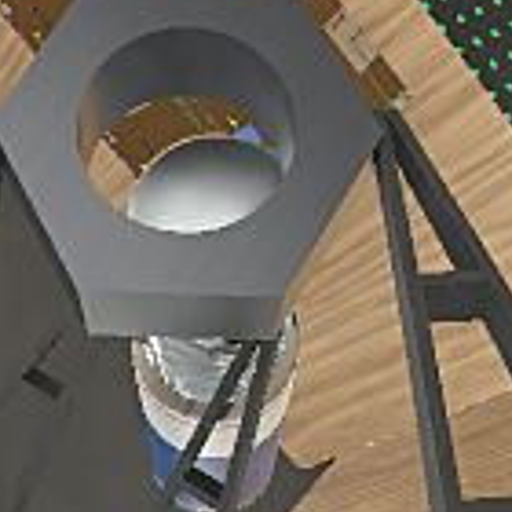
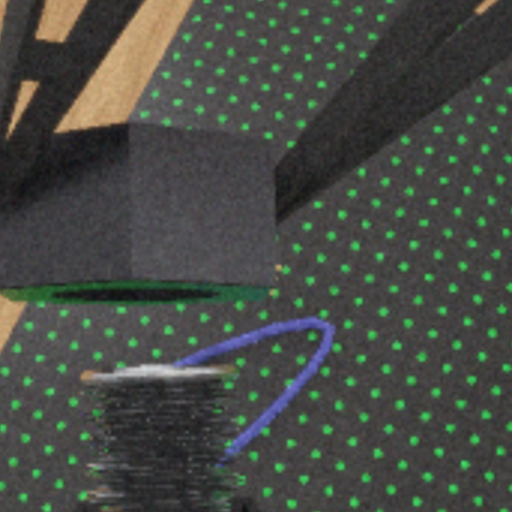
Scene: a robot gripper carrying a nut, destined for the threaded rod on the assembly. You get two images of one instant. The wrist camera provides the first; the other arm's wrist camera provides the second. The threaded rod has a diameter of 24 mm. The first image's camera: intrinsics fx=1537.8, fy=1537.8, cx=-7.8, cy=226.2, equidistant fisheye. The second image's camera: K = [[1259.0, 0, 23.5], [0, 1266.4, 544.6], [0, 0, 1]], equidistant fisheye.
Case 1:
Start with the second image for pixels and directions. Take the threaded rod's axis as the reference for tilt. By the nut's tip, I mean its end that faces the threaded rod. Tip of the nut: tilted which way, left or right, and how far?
2° to the left

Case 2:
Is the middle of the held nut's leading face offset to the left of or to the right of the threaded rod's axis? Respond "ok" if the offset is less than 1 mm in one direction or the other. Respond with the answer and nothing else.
Left

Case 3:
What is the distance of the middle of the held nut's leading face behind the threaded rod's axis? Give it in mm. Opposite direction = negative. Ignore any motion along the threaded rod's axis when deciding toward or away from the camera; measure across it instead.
-2

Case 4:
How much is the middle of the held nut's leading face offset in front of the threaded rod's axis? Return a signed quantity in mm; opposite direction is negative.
2
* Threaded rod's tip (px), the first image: (216, 213)
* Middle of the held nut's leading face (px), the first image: (185, 187)
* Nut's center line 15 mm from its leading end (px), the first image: (186, 144)
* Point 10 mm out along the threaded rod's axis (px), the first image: (216, 185)
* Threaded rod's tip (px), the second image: (159, 368)
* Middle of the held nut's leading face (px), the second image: (135, 294)
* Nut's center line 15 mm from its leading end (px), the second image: (133, 191)
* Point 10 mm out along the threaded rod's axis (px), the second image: (156, 299)
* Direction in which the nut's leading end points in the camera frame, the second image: [0.01, 0.99, 0.12]
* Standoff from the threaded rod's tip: 11 mm
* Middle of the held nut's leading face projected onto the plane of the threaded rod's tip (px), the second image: (138, 368)
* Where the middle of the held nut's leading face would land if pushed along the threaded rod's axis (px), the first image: (187, 216)
